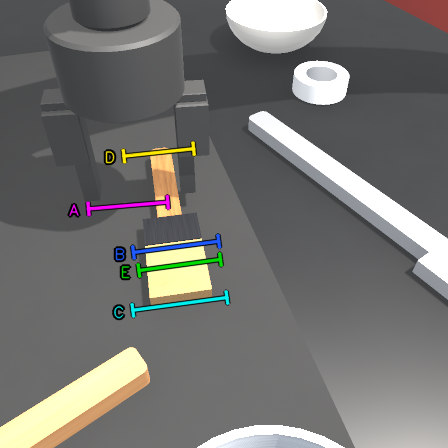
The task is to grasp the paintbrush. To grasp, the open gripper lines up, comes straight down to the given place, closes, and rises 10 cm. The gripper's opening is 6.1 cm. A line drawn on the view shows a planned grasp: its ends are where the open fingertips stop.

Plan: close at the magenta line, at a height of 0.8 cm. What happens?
A finger hits the paintbrush on the way in.
